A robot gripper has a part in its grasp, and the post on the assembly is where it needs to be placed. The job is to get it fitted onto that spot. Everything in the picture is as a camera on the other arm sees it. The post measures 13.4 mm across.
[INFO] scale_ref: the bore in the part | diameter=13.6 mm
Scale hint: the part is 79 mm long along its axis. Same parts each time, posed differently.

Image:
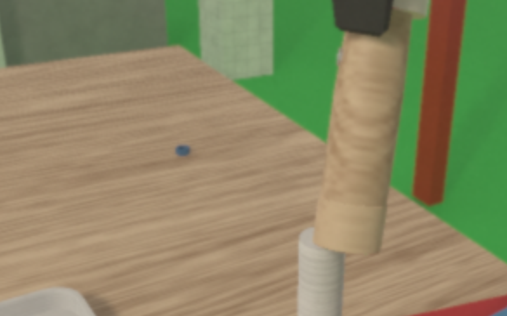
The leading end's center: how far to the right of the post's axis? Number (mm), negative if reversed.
+6.8
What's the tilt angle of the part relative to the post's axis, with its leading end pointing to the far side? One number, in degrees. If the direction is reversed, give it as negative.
-20
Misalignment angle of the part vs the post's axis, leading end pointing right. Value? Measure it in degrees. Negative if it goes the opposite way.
-6
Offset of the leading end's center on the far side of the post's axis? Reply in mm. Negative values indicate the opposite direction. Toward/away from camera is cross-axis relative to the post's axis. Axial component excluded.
-9.7
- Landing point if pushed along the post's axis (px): x=345, y=257
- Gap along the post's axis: 3.4 mm

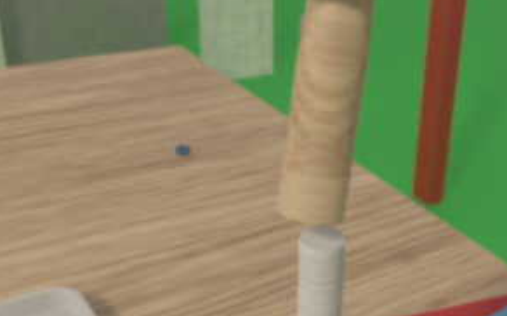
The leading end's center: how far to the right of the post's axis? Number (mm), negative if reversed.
-3.7
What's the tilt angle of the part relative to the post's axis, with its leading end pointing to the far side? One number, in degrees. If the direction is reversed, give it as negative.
-12
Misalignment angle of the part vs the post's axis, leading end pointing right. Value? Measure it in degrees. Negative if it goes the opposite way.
-6
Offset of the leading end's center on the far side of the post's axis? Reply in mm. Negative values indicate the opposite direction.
-3.1
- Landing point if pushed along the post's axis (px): x=309, y=243
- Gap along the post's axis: 9.5 mm

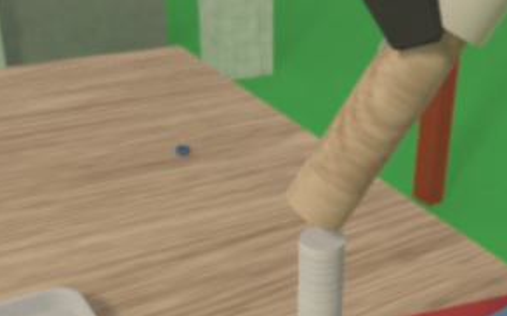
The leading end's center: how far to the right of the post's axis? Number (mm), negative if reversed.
-2.5
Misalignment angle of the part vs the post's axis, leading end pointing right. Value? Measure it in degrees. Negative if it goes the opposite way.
-29
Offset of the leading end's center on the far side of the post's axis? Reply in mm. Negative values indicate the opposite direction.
+1.1
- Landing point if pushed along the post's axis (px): x=313, y=235
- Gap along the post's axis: 8.7 mm

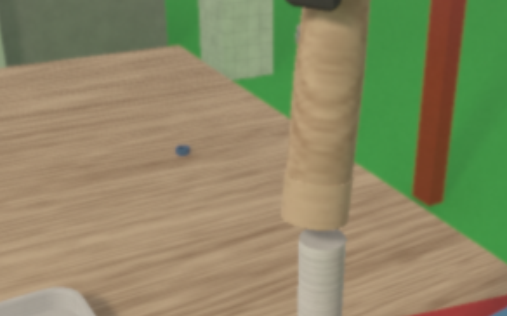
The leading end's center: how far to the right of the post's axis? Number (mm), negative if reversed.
-2.5
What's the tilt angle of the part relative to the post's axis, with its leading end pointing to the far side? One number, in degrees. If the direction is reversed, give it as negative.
-9
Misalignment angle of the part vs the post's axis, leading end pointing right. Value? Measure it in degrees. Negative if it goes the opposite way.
-4
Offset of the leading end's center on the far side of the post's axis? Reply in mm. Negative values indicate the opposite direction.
-1.0
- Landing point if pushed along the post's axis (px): x=313, y=239
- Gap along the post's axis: 6.9 mm

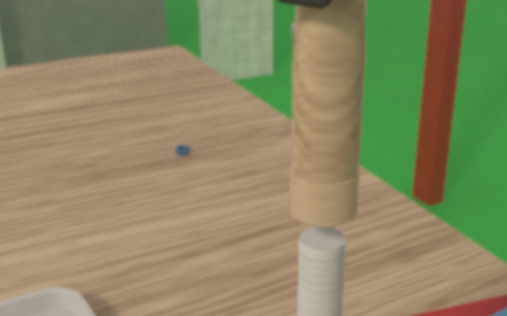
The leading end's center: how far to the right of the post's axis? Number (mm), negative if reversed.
0.0
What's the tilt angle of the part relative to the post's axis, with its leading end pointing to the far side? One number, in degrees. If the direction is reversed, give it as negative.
0
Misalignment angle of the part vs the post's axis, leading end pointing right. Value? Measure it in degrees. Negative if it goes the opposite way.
0
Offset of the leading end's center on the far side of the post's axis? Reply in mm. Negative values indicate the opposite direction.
0.0
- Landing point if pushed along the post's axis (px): x=322, y=238
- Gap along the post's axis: 9.0 mm

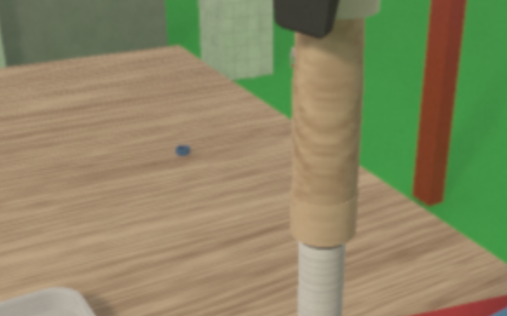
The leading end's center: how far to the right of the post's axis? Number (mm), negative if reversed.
0.0
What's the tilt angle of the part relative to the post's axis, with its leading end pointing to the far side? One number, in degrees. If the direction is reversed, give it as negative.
0
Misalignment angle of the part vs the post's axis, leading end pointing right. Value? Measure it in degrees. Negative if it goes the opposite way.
0
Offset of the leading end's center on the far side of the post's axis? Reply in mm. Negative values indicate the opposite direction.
0.0
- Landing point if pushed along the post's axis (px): x=322, y=238
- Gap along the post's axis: 2.6 mm

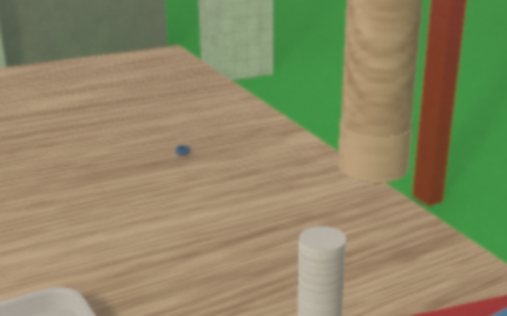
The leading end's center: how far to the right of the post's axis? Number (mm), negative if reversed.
+13.1
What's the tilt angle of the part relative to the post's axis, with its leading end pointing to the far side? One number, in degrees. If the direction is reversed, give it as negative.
0
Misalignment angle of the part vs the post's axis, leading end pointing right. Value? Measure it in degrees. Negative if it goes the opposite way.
0
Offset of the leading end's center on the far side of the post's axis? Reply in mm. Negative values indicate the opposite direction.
-0.9
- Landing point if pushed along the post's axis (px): x=368, y=242
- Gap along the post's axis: 23.5 mm

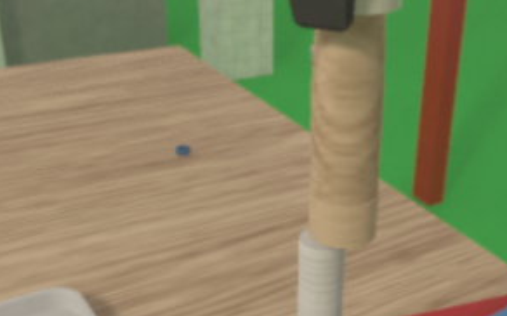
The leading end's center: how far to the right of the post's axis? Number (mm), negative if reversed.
+5.5
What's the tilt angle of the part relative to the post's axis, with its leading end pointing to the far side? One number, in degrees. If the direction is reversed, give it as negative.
0
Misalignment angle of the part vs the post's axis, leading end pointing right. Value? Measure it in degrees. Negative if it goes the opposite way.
+1
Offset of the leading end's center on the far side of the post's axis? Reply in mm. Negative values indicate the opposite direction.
-4.3
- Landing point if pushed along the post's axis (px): x=341, y=246
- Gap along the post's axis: 4.8 mm
